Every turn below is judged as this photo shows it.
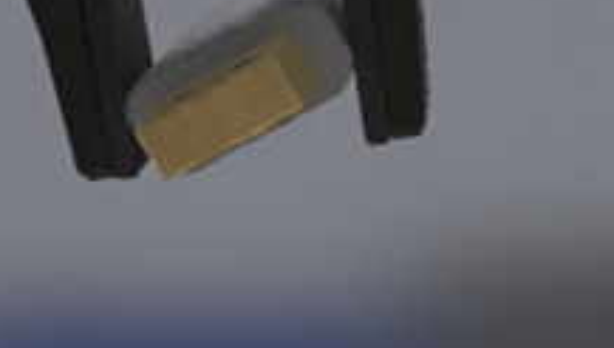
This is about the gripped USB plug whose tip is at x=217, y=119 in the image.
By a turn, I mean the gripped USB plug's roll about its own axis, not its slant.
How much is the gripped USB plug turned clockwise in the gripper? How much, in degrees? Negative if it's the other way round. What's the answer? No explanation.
-20
